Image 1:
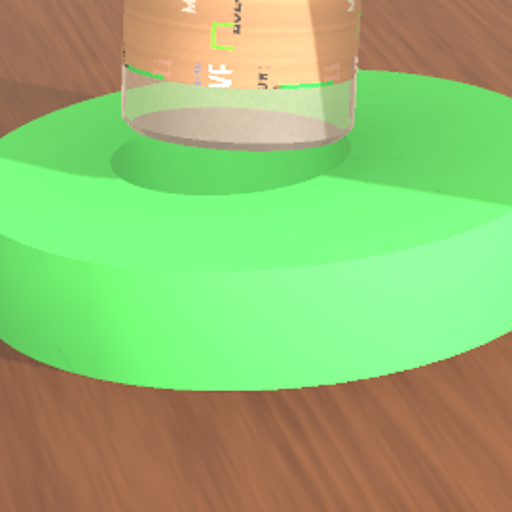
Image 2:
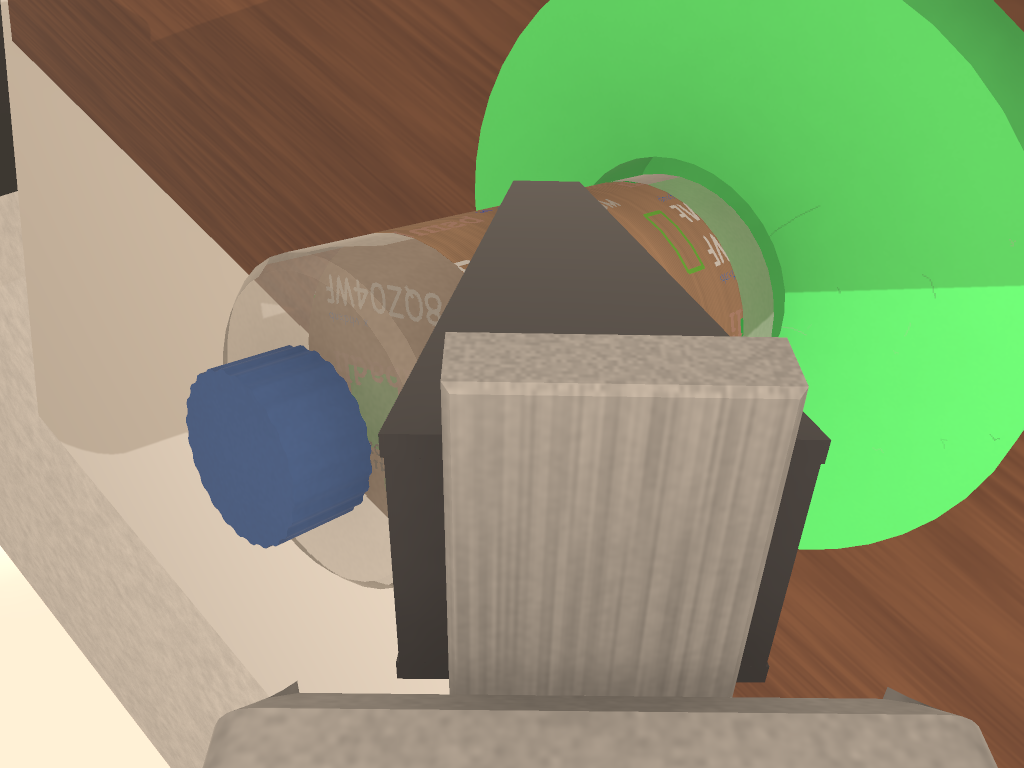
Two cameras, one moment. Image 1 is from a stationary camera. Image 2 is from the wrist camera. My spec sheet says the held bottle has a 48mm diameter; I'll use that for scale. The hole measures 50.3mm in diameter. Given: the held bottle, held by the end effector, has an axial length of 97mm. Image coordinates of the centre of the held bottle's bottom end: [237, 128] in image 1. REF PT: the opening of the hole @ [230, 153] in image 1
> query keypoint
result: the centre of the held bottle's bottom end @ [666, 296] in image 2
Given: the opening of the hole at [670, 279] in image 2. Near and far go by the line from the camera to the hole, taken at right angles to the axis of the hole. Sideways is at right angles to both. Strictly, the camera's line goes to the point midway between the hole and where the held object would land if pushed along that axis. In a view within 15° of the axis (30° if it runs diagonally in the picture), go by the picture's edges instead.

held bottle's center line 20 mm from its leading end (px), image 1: [241, 31]
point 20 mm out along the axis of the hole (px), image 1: [223, 60]
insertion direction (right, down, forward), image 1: [0.06, 0.90, 0.43]
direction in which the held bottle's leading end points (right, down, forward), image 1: [-0.05, 0.95, 0.32]
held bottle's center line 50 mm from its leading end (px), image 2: [492, 362]
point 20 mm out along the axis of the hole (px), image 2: [612, 317]
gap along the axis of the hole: 6.3 mm
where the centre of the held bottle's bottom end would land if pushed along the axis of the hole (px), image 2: [684, 284]
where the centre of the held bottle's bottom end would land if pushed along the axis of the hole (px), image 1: [239, 157]

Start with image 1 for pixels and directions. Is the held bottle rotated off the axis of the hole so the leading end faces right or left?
left

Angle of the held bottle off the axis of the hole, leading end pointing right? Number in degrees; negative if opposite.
-7

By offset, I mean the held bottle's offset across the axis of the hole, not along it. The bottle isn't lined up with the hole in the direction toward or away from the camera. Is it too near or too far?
Too near

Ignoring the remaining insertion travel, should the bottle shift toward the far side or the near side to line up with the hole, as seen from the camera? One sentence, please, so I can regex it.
It should shift toward the far side.

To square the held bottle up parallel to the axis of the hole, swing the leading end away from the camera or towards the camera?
away

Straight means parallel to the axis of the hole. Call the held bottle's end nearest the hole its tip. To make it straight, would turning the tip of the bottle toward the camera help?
No

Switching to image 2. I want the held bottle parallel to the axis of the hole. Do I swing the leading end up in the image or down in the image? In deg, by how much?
up, 8°

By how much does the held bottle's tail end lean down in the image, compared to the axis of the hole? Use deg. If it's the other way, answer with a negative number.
-8

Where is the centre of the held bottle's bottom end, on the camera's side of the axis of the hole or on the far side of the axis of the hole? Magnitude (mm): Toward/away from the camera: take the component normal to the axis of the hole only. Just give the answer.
camera's side, 2.2 mm

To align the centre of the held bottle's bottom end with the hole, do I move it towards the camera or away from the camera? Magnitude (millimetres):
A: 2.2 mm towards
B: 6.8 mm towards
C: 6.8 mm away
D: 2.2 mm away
D

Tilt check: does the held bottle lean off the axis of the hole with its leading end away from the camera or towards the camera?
away
